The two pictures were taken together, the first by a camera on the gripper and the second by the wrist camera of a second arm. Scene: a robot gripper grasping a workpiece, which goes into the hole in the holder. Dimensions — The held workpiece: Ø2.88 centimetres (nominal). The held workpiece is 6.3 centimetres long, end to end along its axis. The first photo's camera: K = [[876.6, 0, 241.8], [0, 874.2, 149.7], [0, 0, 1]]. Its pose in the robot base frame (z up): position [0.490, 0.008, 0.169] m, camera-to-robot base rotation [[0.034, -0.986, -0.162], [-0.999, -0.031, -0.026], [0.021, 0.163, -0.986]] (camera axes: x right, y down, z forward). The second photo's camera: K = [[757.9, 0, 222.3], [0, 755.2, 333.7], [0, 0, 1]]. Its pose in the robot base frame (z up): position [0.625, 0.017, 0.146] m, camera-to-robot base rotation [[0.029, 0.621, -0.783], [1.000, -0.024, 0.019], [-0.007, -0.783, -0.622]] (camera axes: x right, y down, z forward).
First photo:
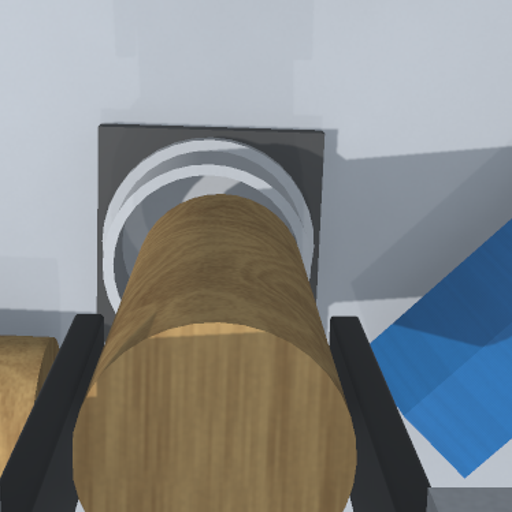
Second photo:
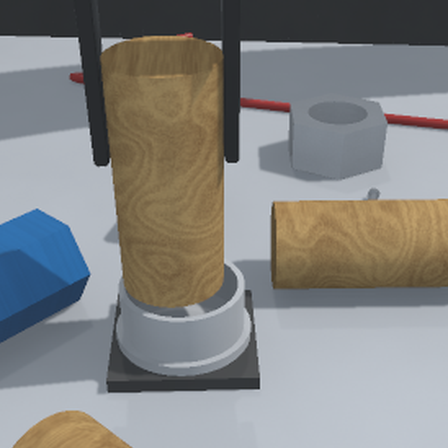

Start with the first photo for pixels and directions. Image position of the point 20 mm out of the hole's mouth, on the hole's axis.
(204, 305)
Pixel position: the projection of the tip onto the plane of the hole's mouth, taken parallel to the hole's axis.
(219, 273)
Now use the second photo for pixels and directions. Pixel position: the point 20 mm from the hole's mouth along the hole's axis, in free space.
(178, 222)
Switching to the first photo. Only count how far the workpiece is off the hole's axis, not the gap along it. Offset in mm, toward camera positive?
-1.1 mm
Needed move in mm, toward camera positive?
1.1 mm
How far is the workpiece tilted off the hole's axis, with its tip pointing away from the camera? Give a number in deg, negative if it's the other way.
1
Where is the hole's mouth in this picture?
(207, 266)
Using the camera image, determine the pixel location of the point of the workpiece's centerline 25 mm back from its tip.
(218, 326)
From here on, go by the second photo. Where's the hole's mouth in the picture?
(181, 283)
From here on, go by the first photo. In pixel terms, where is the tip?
(219, 275)
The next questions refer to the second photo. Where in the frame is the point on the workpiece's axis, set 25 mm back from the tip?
(169, 200)
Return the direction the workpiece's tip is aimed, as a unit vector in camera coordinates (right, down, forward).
[0.00, 0.78, 0.63]
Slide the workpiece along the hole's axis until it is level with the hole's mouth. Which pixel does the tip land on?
(173, 281)
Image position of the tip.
(173, 277)
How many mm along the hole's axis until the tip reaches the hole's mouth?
1.4 mm
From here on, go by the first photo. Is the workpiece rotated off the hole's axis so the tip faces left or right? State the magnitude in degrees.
0°
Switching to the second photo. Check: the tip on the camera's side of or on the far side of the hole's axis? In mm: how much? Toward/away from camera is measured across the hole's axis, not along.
1.2 mm to the far side
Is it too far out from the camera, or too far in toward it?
Too far out from the camera, 1.2 mm.
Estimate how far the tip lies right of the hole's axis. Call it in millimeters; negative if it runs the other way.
-2.2
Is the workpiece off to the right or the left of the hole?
It's off to the left.
